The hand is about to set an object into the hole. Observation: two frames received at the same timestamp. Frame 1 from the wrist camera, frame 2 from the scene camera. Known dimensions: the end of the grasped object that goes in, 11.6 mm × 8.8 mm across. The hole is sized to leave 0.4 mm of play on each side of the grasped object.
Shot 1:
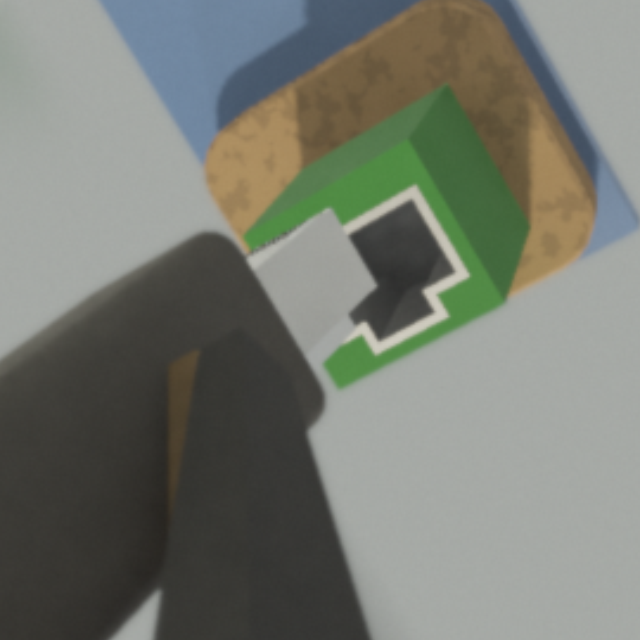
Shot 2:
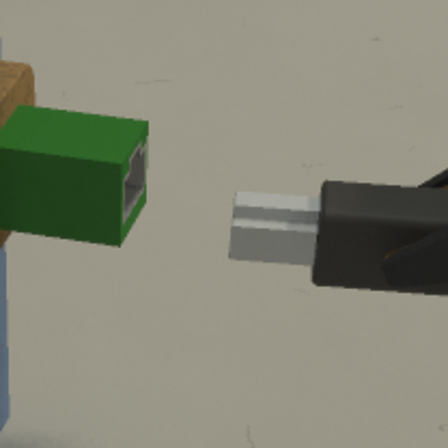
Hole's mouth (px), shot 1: (371, 269)
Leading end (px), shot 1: (294, 277)
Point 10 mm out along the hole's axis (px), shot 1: (350, 306)
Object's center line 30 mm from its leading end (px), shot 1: (94, 449)
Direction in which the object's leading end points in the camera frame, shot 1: [0.45, -0.44, 0.78]
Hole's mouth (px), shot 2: (134, 184)
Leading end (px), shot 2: (231, 226)
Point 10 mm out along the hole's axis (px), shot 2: (188, 191)
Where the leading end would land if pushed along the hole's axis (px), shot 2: (133, 212)
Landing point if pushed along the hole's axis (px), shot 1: (340, 214)
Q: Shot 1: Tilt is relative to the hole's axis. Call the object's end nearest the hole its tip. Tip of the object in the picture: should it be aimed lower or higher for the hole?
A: lower
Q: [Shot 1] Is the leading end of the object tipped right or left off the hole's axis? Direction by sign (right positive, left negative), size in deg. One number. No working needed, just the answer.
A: 11
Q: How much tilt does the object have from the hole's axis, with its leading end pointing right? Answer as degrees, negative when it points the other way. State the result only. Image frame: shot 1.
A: 11
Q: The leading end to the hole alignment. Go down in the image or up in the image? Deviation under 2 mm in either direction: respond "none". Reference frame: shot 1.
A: Down
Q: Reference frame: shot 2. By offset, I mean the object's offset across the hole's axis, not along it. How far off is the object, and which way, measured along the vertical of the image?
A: 4.8 mm toward the bottom
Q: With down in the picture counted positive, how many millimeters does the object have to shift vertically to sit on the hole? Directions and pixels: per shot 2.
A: -4.8 mm
